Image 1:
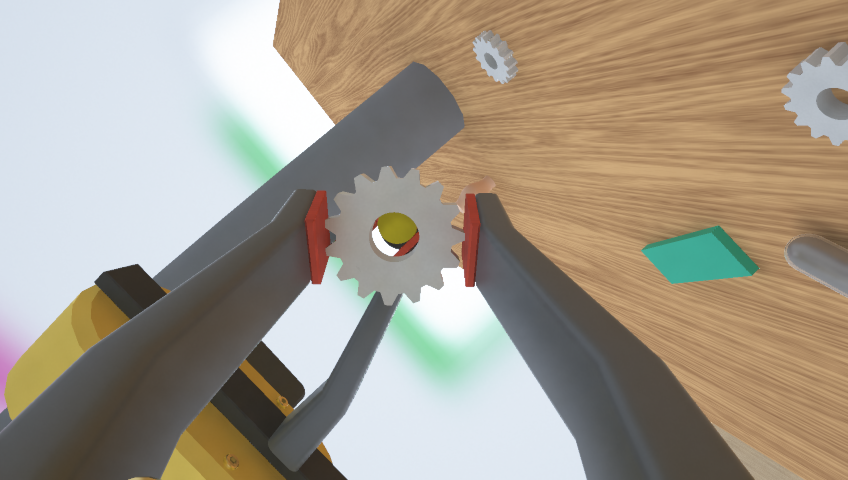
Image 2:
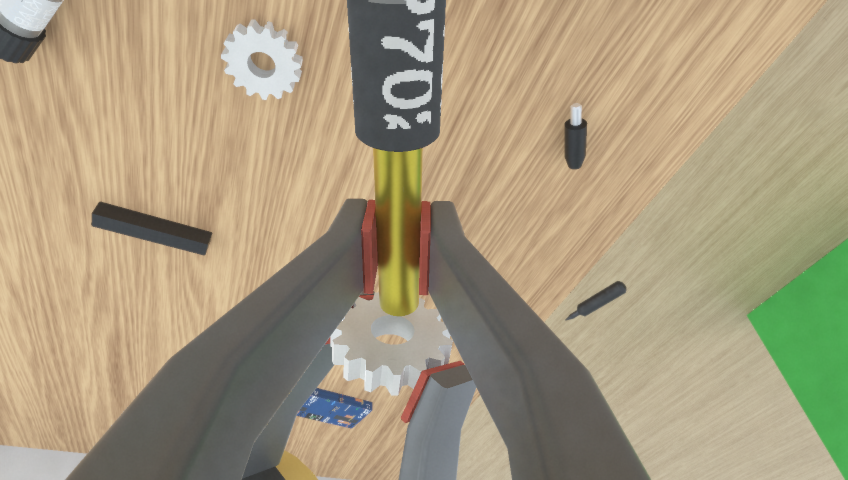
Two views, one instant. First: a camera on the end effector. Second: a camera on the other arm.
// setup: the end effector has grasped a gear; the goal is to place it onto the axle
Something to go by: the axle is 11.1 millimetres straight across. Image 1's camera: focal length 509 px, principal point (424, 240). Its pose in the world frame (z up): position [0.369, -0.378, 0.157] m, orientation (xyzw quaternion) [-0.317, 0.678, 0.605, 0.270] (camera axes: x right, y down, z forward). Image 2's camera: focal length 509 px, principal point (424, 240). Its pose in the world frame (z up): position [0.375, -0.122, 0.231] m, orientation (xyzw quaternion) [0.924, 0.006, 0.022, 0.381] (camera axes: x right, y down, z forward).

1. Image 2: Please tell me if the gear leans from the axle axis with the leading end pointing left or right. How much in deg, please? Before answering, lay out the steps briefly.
Leading end at (392, 329)
10 mm back along its center line: (389, 354)
If it were straight, that would be at (393, 352)
The difference has a component of 3.3 px left
At about 3.35 px/mm, that's 3.3 / 3.35 = 1.0 mm
Its back end leans asin(1.0 / 10) = 6° that way, so its leading end points right
Answer: right, 6 degrees

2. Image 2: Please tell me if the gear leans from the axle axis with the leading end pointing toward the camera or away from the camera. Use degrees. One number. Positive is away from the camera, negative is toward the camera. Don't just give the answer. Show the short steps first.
Leading end at (392, 329)
10 mm back along its center line: (389, 354)
If it were straight, that would be at (393, 352)
The difference has a component of 2.7 px toward the camera
At about 2.62 px/mm, that's 2.7 / 2.62 = 1.0 mm
Its back end leans asin(1.0 / 10) = 6° that way, so its leading end points away from the camera
Answer: 6

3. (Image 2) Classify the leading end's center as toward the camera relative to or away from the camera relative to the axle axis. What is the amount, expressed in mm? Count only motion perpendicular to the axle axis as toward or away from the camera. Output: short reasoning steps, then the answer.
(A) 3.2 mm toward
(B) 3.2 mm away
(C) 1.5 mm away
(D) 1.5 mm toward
Leading end at (392, 329), axle at (399, 301)
Gap along the axis ≈ 9.4 mm
Pushed straight on, it lands at (392, 305)
Its miss has a component of 3.9 px toward the camera
Scale that way ≈ 2.55 px/mm
Offset = 3.9 / 2.55 = 1.5 mm
Answer: D
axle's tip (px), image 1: (397, 224)
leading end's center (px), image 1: (396, 233)
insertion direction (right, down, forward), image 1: [-0.01, -0.02, 1.00]
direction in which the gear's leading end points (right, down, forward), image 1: [0.01, -0.16, 0.99]
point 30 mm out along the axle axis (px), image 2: (399, 370)
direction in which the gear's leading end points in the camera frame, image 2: [0.11, -0.85, -0.52]
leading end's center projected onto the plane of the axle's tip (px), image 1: (397, 233)
